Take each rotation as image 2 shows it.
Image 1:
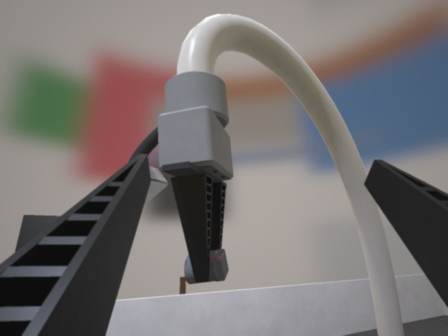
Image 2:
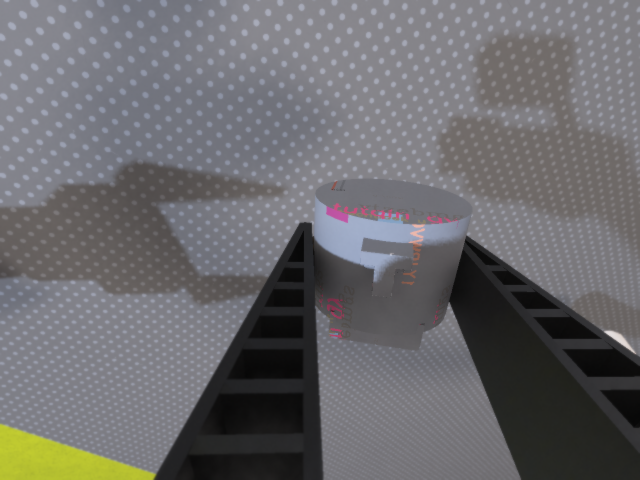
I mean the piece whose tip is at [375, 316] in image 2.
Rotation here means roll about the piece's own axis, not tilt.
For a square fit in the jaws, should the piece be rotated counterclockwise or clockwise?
Counterclockwise
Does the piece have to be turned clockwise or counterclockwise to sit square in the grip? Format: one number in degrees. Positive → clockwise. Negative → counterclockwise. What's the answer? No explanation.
-13
